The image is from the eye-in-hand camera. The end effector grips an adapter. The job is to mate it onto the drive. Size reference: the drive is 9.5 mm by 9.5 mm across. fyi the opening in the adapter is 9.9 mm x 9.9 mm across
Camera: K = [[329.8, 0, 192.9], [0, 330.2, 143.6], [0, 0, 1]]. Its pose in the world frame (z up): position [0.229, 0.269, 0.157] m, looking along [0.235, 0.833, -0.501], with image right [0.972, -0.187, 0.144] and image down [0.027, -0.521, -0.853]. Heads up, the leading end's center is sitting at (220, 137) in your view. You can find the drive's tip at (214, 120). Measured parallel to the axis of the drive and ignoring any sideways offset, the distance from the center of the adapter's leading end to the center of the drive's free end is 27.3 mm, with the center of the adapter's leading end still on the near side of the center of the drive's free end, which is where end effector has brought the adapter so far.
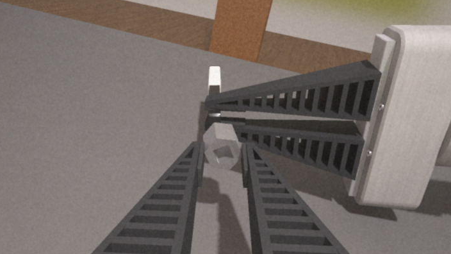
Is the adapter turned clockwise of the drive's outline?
No.
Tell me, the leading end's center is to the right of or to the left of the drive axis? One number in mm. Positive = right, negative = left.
4.1
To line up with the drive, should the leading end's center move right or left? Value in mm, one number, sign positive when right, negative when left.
-4.1
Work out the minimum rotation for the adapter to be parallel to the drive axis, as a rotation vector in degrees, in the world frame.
[0, 0, -4]
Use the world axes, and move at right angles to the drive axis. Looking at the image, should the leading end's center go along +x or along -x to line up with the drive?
-x
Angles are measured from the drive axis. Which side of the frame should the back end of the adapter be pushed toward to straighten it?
Left
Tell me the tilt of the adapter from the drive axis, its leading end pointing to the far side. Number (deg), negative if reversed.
0
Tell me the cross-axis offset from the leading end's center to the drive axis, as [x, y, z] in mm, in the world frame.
[-3.9, 1.0, -1.2]
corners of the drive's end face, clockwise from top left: (208, 115), (219, 115), (219, 125), (208, 125)
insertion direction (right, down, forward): [0.06, -0.47, 0.88]
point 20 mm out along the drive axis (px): (214, 132)
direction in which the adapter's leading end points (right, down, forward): [-0.01, -0.47, 0.88]
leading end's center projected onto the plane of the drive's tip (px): (219, 119)
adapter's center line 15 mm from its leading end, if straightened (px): (220, 148)
